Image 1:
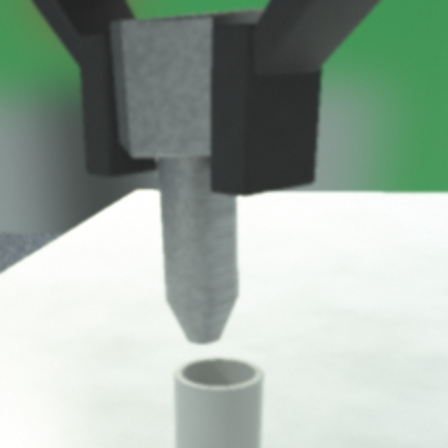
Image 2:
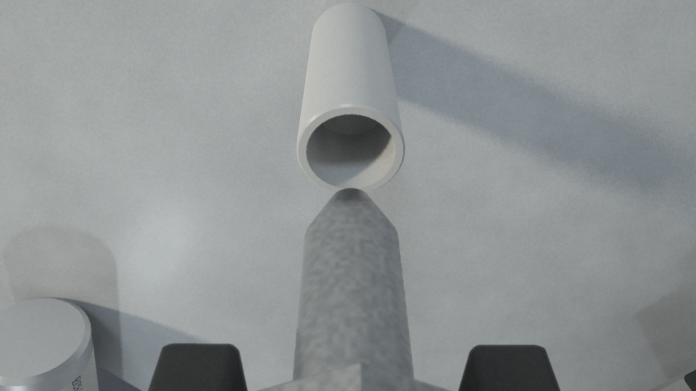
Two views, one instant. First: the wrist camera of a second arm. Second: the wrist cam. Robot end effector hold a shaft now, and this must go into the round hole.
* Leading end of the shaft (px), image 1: (203, 338)
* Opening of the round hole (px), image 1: (218, 372)
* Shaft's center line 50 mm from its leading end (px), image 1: (193, 83)
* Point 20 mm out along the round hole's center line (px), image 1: (219, 284)
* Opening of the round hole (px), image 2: (350, 153)
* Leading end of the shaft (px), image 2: (350, 203)
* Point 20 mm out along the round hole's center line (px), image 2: (352, 225)
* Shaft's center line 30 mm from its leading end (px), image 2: (352, 355)
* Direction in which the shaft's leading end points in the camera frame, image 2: [-0.01, -0.67, 0.74]
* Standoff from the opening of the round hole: 9 mm
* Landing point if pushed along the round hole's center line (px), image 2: (350, 173)
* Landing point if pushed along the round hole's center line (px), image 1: (203, 377)
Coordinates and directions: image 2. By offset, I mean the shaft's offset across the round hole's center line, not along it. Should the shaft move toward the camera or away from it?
toward
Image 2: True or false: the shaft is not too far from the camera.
False
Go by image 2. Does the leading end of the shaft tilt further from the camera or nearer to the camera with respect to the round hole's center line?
Nearer
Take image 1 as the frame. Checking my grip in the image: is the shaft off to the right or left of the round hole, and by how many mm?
Left, 3 mm
